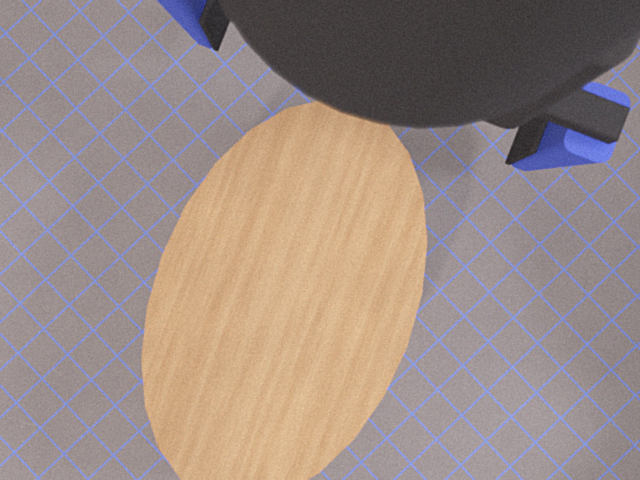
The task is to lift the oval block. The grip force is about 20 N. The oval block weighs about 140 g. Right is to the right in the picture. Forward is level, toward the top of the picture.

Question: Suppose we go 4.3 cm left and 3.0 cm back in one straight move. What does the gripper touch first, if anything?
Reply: The oval block
